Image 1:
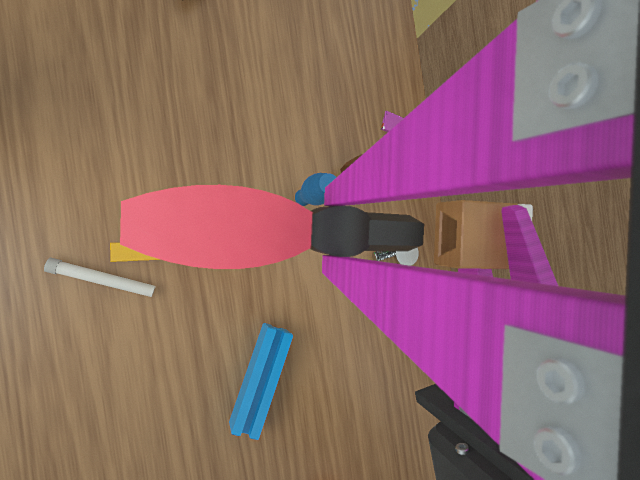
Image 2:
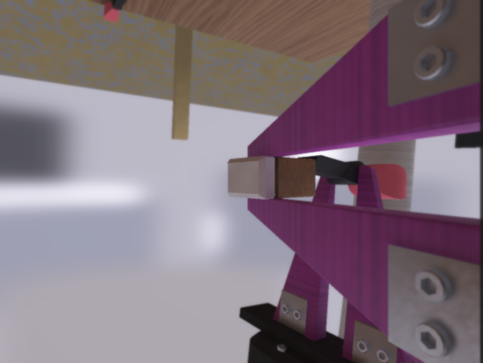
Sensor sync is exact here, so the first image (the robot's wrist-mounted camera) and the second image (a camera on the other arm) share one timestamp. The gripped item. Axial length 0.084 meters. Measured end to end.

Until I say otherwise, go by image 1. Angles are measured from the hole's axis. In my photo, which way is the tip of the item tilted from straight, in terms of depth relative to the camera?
Away from the camera

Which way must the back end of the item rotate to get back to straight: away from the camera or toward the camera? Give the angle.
Away from the camera, 7°

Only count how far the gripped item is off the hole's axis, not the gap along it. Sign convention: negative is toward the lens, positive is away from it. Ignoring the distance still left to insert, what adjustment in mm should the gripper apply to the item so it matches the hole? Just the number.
-6

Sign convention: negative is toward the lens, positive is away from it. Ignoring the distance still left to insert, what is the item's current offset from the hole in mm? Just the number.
6

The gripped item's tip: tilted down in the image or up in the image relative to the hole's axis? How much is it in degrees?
0°
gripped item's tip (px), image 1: (417, 233)
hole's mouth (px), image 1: (447, 234)
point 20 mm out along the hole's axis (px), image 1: (389, 231)
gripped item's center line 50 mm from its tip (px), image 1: (266, 228)
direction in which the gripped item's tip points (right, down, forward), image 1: [0.91, 0.03, 0.41]
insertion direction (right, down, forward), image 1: [0.96, 0.03, 0.29]
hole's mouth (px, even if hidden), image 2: (295, 178)
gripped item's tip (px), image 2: (306, 163)
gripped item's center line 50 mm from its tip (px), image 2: (368, 179)
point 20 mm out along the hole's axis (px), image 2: (325, 178)
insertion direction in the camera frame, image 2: [-0.79, 0.00, -0.62]
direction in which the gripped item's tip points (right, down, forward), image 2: [-0.78, -0.13, -0.61]
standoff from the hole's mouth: 7 mm
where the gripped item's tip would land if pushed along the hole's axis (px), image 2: (295, 162)
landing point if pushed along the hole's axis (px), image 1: (435, 234)

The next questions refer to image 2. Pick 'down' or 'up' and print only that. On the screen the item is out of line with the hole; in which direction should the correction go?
down

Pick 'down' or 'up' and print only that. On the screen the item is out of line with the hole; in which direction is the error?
up
